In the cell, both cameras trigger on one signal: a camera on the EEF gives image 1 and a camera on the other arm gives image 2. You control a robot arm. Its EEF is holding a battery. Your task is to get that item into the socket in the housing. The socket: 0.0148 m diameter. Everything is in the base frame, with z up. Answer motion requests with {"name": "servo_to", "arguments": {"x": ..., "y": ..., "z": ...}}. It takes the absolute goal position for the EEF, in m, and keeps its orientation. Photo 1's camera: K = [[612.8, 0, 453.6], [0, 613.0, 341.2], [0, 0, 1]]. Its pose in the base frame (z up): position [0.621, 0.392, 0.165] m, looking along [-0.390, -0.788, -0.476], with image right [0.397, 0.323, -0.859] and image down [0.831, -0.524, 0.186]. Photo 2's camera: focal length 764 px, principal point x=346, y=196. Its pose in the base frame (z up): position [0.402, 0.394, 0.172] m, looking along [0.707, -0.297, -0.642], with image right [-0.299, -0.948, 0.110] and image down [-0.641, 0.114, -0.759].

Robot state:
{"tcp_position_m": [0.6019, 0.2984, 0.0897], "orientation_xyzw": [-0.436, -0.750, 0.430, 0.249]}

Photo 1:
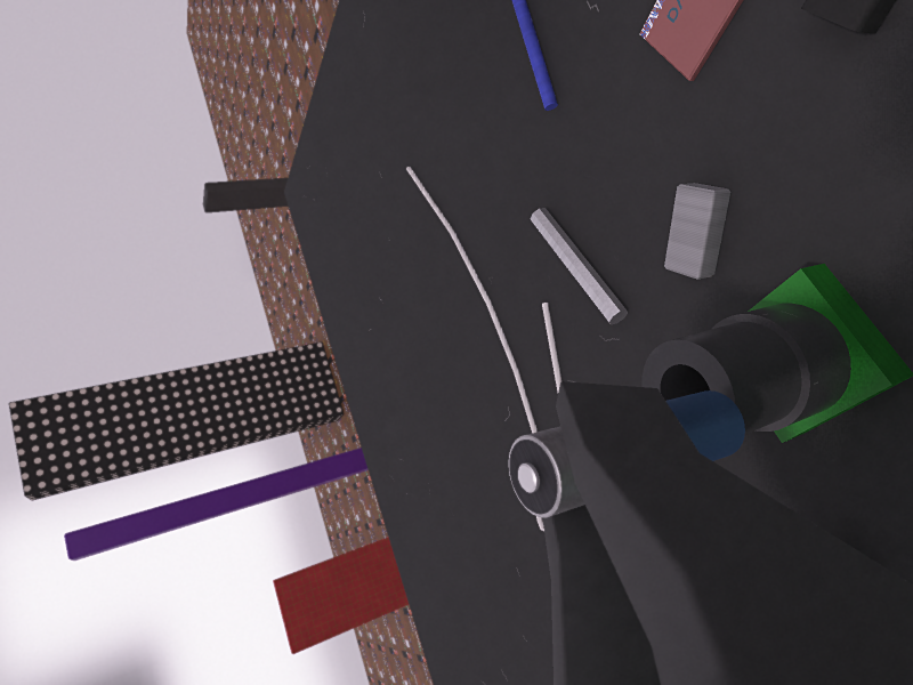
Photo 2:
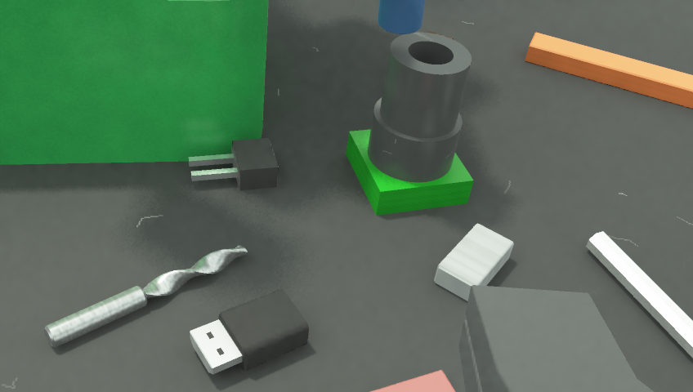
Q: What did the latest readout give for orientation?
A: [-0.436, -0.750, 0.430, 0.249]
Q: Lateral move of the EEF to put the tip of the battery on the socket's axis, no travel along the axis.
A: {"name": "servo_to", "arguments": {"x": 0.5921, "y": 0.2903, "z": 0.0897}}
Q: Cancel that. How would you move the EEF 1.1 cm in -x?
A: {"name": "servo_to", "arguments": {"x": 0.5909, "y": 0.2984, "z": 0.0897}}
